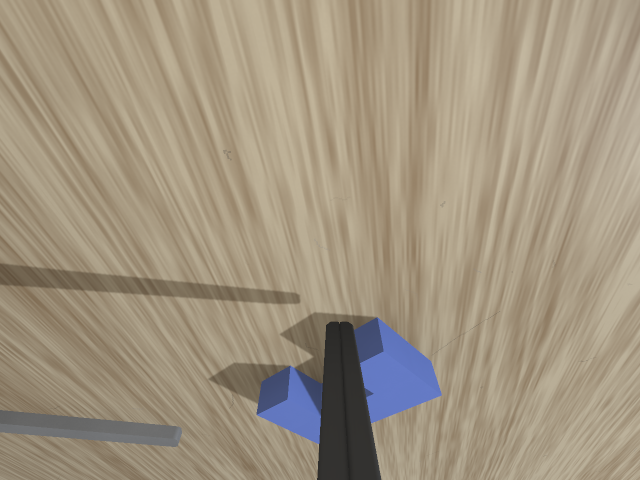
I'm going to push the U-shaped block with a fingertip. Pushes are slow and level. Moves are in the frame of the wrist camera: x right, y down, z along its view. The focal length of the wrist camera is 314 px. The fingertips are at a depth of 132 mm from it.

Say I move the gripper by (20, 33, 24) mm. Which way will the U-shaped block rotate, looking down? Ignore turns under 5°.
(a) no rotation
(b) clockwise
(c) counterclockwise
b
